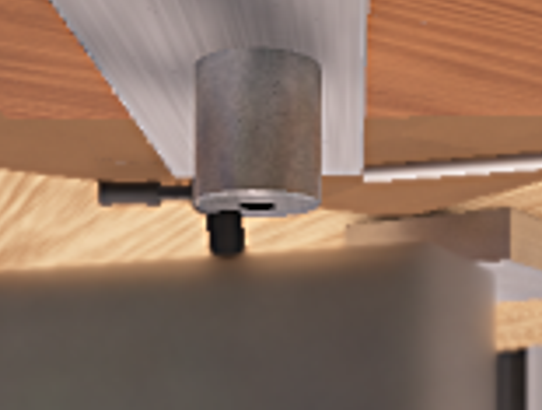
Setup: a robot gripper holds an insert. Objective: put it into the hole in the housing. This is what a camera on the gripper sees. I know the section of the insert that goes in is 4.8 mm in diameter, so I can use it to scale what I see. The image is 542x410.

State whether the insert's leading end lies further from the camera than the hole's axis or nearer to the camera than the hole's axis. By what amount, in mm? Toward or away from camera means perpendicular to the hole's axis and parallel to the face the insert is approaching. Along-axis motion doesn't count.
Hard to tell from this view: probably between 2.0 mm further and 12.0 mm further. I'd look again from closer, or from another side.

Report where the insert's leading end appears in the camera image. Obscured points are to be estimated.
(223, 214)

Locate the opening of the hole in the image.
(257, 206)

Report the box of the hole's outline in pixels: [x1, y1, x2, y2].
[237, 202, 277, 210]

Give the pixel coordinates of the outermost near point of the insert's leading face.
(223, 210)

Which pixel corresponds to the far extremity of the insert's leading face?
(224, 218)

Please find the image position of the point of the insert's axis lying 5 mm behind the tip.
(227, 252)

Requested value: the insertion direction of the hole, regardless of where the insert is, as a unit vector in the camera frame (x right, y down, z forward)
[0.00, -1.00, 0.01]

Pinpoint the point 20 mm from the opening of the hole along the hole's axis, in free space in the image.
(257, 362)

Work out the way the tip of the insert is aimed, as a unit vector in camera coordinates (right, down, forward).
[-0.10, -0.99, 0.05]

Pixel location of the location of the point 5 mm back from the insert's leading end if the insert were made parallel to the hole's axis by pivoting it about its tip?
(223, 252)

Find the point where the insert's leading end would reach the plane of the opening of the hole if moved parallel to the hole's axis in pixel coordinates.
(223, 211)

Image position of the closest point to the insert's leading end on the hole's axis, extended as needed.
(257, 209)

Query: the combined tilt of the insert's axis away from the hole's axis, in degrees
6 deg
